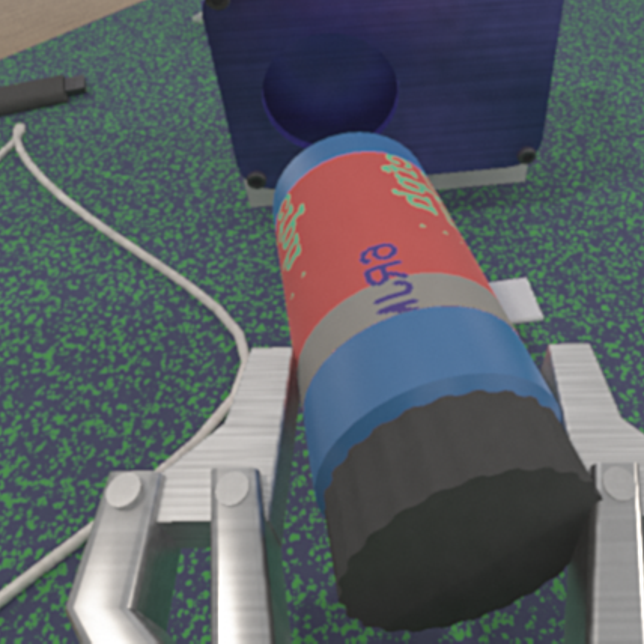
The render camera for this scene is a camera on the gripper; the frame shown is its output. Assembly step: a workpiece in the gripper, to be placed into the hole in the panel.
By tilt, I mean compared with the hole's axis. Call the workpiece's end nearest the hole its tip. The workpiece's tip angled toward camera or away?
away
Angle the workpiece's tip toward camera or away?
toward
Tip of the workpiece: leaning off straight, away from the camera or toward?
Away
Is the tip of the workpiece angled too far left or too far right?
Too far left
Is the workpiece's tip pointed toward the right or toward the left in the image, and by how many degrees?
Toward the left, 8°
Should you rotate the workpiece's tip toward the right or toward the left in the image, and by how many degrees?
Toward the right, 8°
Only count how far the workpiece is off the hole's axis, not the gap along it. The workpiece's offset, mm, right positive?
3.0 mm
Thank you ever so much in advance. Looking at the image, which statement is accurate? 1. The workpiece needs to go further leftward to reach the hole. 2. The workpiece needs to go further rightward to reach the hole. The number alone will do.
1
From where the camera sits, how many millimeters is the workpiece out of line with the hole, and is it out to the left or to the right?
3.0 mm, to the right
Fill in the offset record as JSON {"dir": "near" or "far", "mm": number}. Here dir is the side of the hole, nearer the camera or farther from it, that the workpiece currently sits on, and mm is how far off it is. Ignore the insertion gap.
{"dir": "far", "mm": 5.0}
